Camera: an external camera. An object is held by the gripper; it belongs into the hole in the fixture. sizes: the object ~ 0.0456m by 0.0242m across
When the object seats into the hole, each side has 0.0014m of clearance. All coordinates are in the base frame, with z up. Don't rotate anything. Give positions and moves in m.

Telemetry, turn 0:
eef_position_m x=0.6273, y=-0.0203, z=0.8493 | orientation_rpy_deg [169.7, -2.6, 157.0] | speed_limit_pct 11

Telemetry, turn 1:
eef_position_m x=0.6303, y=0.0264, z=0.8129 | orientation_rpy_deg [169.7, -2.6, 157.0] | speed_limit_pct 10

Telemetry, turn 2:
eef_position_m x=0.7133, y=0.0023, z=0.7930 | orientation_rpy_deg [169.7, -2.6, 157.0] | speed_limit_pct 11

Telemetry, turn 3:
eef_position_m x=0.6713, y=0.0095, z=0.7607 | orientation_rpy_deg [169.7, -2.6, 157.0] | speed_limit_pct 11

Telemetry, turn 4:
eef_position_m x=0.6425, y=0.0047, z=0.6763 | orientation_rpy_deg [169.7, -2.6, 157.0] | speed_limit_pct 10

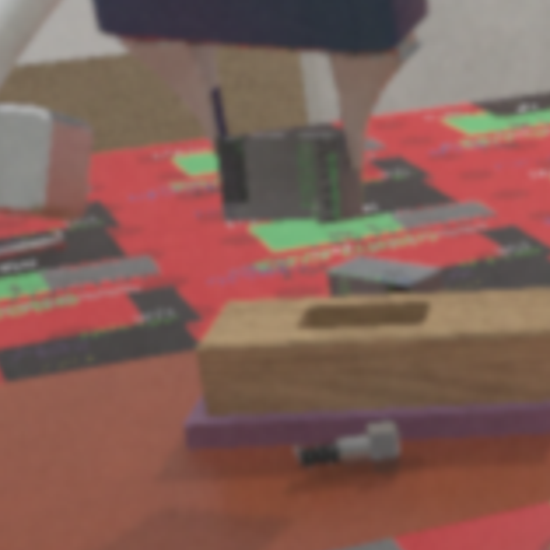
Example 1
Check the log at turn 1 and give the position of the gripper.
x=0.6303, y=0.0264, z=0.8129

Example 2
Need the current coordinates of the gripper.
x=0.6425, y=0.0047, z=0.6763
